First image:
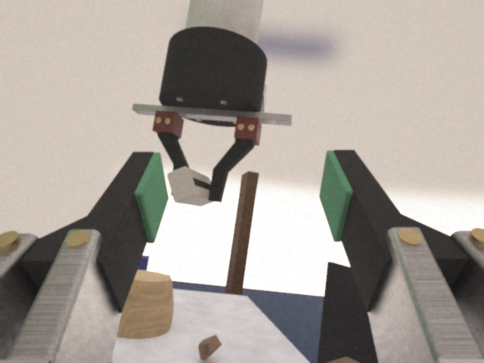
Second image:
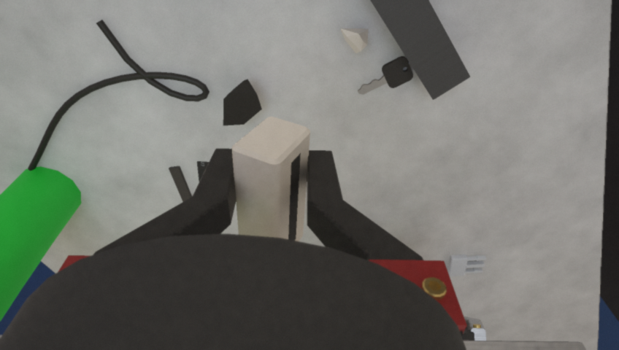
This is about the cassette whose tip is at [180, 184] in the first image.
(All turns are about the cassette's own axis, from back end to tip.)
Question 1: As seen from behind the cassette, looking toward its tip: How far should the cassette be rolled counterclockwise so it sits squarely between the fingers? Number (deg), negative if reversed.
26.4
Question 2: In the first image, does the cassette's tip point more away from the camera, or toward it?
toward
